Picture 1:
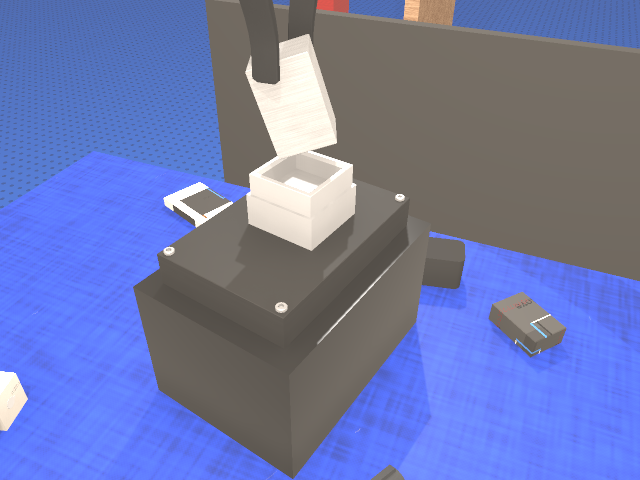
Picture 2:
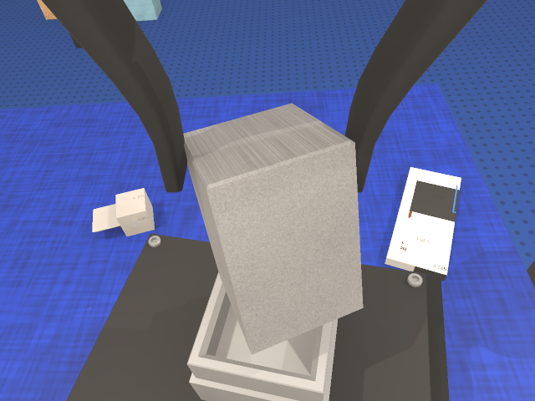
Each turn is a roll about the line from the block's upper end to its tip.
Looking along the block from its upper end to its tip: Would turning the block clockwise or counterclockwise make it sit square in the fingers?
clockwise

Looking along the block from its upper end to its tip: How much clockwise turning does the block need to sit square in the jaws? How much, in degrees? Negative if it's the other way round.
20.1

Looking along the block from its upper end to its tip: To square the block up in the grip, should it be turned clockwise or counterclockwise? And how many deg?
20.1° clockwise

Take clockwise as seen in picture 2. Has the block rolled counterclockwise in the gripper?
yes

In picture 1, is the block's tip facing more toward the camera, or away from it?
away
